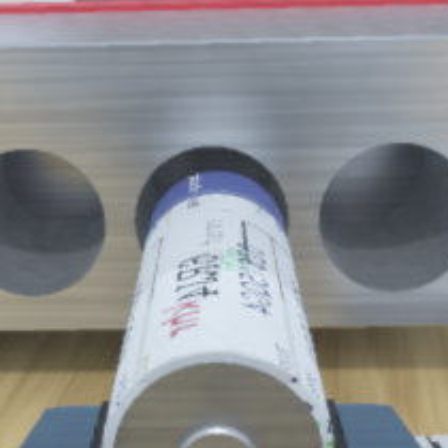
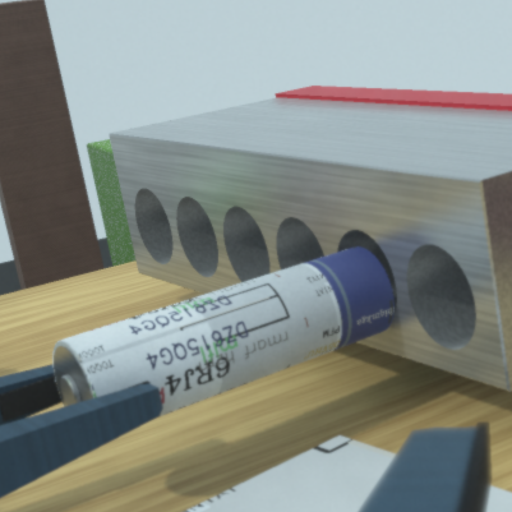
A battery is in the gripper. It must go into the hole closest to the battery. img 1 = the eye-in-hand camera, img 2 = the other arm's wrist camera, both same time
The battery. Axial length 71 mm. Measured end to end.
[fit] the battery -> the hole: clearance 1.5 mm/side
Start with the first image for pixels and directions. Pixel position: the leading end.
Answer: (216, 236)
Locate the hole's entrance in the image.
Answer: (211, 221)
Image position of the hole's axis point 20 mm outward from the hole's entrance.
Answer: (211, 261)
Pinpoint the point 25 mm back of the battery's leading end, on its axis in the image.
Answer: (217, 290)
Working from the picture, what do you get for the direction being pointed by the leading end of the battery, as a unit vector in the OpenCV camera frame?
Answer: [0.03, -0.28, 0.96]
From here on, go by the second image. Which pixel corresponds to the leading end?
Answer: (368, 289)
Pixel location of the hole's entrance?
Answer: (366, 278)
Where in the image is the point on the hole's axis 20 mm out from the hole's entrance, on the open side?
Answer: (292, 304)
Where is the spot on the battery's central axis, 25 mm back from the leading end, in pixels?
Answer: (275, 321)
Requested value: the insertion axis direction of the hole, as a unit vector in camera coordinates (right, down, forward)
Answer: [0.72, -0.25, 0.65]
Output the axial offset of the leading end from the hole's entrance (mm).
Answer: 0
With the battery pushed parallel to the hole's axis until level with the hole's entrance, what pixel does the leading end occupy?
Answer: (369, 289)
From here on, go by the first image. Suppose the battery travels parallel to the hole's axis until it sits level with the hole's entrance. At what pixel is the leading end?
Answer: (216, 236)
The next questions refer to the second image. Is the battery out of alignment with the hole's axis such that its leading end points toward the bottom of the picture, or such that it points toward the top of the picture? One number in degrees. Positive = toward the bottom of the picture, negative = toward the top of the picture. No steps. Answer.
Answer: 0
